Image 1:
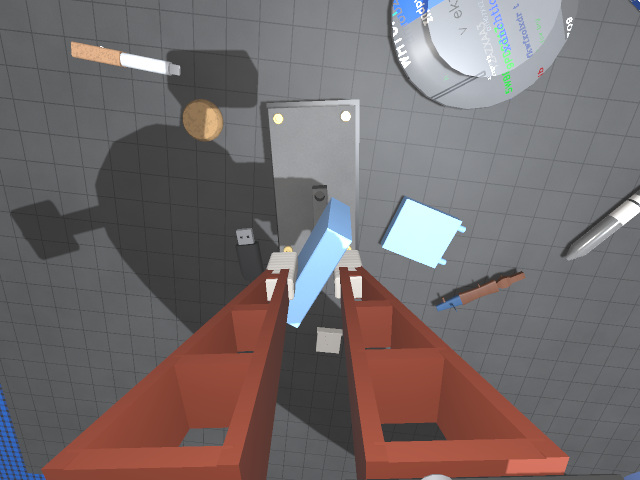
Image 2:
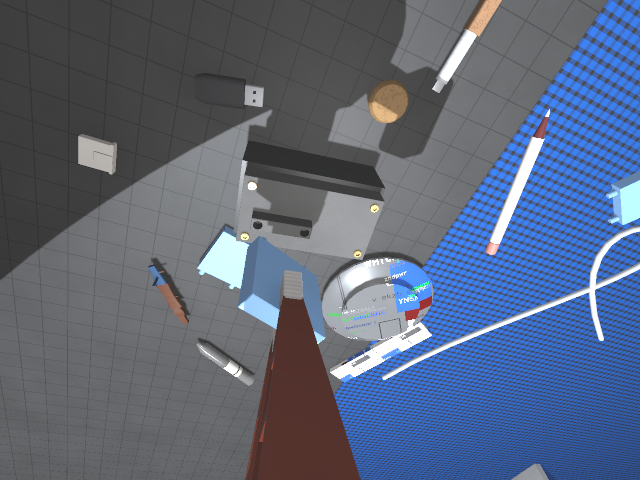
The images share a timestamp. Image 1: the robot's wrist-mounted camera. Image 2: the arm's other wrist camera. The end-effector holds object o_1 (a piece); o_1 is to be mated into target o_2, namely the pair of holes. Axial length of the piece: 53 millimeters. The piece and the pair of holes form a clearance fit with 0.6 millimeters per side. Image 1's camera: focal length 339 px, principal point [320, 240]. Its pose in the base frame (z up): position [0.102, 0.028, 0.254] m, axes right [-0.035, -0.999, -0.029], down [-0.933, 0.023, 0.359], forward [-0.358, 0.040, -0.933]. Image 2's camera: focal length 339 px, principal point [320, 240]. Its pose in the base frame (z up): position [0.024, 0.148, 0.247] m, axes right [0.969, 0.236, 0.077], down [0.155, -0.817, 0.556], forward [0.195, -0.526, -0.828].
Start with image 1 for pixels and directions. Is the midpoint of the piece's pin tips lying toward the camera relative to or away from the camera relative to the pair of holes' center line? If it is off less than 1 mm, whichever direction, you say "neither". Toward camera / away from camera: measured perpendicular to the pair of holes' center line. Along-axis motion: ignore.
Toward

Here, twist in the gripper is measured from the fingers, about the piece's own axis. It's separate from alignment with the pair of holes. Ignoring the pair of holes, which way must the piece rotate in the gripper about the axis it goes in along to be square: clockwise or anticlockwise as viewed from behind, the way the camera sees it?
anticlockwise

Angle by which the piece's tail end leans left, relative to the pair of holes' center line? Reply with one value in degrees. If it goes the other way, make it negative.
2.0

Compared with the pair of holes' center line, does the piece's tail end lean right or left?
Left

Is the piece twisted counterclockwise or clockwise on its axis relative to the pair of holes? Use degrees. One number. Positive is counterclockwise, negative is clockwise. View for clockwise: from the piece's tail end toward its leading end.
-30.5

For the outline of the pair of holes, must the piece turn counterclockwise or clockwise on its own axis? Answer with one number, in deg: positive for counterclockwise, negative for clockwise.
30.5
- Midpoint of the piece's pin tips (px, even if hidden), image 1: [320, 232]
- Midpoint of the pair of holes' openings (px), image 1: [320, 221]
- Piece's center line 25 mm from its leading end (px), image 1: [317, 251]
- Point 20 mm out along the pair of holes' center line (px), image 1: [319, 232]
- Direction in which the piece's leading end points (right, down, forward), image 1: [0.06, -0.35, 0.93]
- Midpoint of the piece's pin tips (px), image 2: [283, 254]
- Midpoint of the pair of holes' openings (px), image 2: [281, 229]
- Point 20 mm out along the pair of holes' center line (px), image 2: [280, 247]
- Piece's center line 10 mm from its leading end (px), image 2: [283, 265]
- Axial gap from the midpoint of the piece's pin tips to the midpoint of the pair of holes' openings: 26 mm
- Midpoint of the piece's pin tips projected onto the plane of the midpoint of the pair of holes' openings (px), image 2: [284, 230]
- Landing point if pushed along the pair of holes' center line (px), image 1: [321, 217]
